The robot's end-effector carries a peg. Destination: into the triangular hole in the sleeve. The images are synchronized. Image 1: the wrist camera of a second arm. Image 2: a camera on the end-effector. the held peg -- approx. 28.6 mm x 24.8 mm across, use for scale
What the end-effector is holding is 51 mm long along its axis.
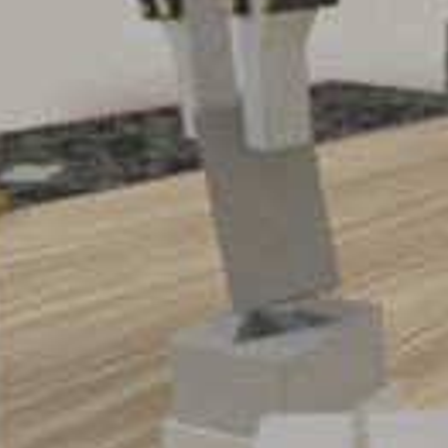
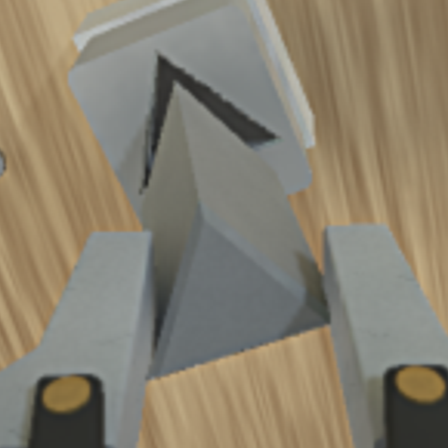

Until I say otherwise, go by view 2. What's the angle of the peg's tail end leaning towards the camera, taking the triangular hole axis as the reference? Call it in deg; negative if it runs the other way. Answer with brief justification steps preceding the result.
Tip at (197, 152)
50 mm back along its center line: (230, 302)
If it were straight, that would be at (184, 315)
The difference has a component of 14.8 px closer to the camera
At about 6.12 px/mm, that's 14.8 / 6.12 = 2.4 mm
Its tail end leans asin(2.4 / 50) = 3° that way, so its tip points farther from the camera
Final answer: +3
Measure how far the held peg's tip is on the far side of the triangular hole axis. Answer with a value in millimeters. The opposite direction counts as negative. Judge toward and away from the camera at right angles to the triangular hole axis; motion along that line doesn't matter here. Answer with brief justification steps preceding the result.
View 2: tip at (197, 152), triangular hole at (192, 130)
View 1: tip at (281, 298), triangular hole at (276, 322)
Let g be the gap along the axis, d the offset away from view 2's camera, and s the offset to the right in view 2
s ≈ 1.3 mm
In view 2 it looks 4.5 mm out along the axis: 0.42 g + 0.91 d - 0.01 s = 4.5
In view 1 it looks 5.7 mm out along the axis: 0.95 g + 0.11 d + 0.28 s = 5.7
Solving: g = 5.3 mm, d = 2.5 mm
Final answer: +2.5
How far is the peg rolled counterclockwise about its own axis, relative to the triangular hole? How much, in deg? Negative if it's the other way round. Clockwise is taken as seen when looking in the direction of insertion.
-8
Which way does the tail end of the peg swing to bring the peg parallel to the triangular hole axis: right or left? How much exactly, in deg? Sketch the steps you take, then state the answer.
Tip at (197, 152)
50 mm back along its center line: (230, 302)
If it were straight, that would be at (184, 315)
The difference has a component of 45.0 px right
At about 7.31 px/mm, that's 45.0 / 7.31 = 6.2 mm
Its tail end leans asin(6.2 / 50) = 7° that way, so its tip points left
Final answer: 7° left
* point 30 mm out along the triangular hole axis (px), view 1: (264, 206)
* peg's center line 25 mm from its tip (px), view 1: (262, 202)
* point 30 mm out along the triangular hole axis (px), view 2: (185, 203)
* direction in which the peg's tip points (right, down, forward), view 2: [-0.13, -0.28, 0.95]
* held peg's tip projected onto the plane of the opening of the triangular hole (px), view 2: (198, 141)
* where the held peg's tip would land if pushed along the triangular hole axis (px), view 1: (283, 318)
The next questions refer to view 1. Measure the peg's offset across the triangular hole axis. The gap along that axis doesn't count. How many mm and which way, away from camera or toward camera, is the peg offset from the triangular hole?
2.1 mm away from the camera.
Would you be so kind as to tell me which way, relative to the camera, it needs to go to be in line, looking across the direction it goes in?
Toward the camera
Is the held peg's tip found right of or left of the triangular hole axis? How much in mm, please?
1.8 mm right
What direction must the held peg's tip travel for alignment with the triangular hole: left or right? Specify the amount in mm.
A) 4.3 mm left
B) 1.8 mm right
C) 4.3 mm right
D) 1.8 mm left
D
